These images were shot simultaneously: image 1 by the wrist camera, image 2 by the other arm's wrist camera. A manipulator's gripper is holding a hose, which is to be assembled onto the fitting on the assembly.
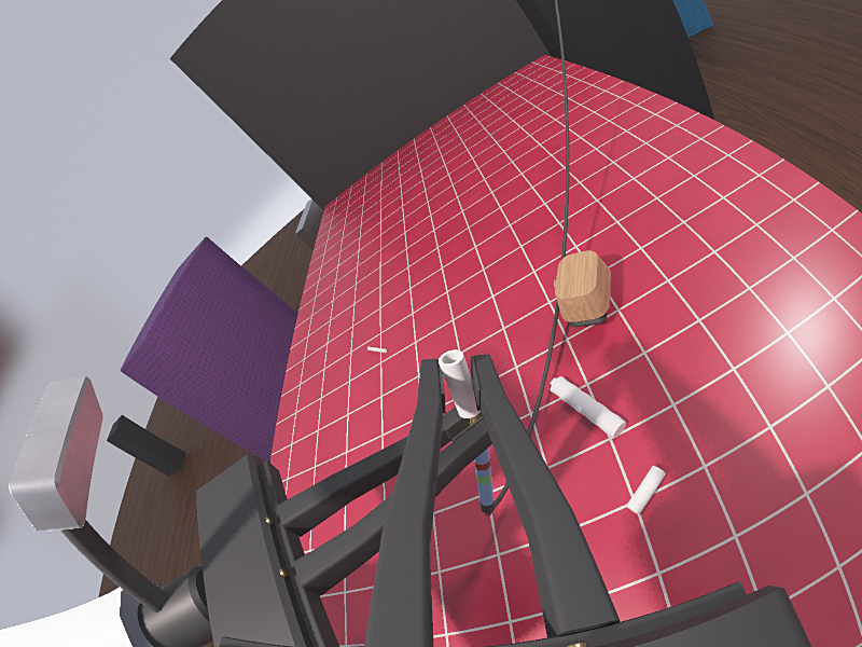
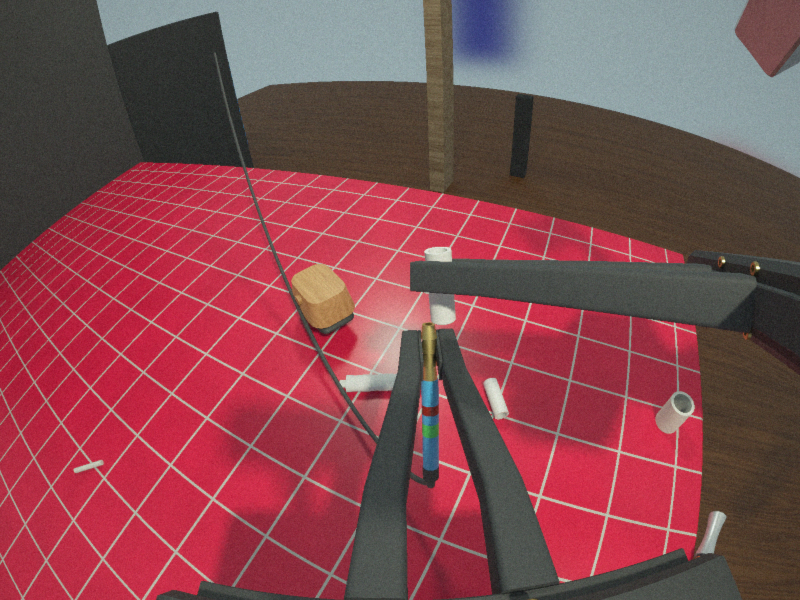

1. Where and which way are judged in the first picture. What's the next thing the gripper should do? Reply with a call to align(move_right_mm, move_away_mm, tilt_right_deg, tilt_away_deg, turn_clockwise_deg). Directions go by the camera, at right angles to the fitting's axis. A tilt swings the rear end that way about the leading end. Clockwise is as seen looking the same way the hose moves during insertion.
align(2.5, 8.0, 9, 0, 0)
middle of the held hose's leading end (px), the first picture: (470, 410)
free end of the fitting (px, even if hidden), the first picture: (474, 403)
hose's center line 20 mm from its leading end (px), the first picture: (457, 377)
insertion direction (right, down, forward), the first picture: [0.17, 0.85, 0.50]
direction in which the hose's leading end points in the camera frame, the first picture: [0.32, 0.81, 0.49]
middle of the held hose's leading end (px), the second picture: (443, 319)
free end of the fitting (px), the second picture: (428, 324)
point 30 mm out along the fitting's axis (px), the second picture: (426, 256)
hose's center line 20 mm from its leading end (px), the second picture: (439, 275)
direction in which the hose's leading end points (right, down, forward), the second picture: [0.12, 0.91, 0.39]
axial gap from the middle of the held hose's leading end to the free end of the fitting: 4 mm
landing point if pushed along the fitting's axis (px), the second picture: (443, 327)
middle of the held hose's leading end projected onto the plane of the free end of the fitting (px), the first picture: (471, 416)
